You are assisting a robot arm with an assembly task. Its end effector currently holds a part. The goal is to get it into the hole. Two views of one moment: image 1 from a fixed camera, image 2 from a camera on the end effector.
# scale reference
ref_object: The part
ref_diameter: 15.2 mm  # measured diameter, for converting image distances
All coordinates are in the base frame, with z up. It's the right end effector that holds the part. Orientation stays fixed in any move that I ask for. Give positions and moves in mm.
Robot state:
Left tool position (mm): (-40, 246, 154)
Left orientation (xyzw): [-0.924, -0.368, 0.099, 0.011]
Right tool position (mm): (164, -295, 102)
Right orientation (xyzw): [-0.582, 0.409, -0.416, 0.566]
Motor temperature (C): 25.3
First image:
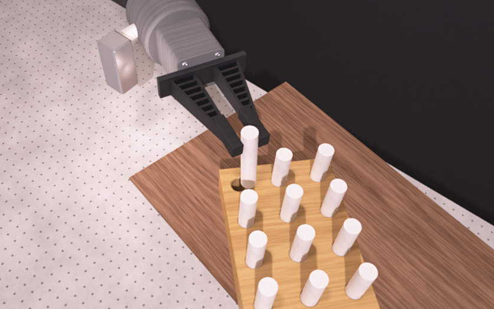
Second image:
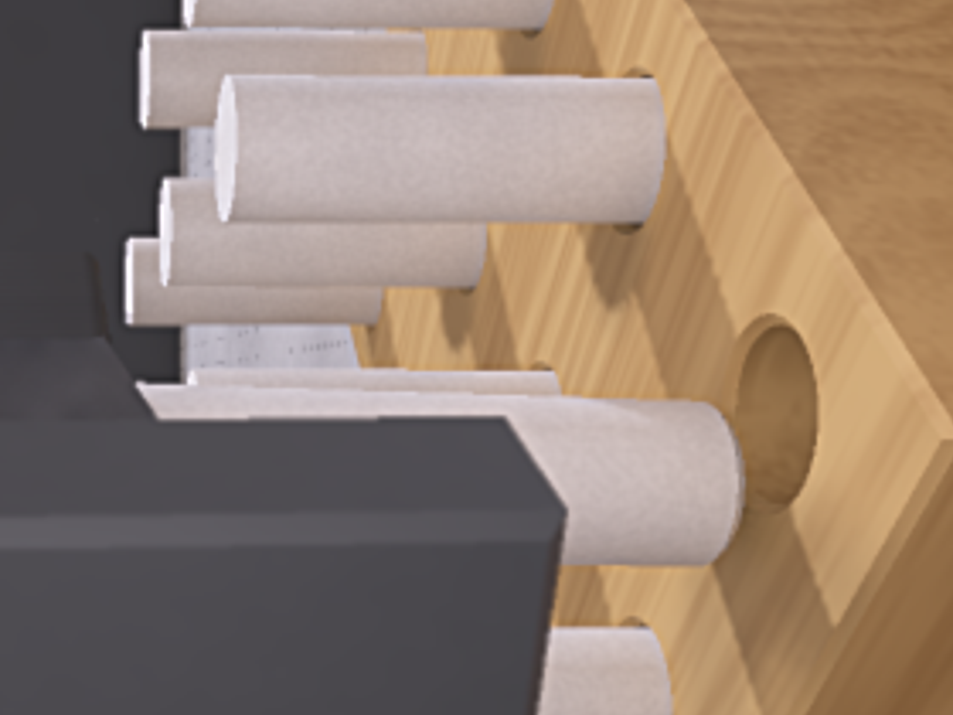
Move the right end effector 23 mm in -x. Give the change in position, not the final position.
(-23, 0, 0)
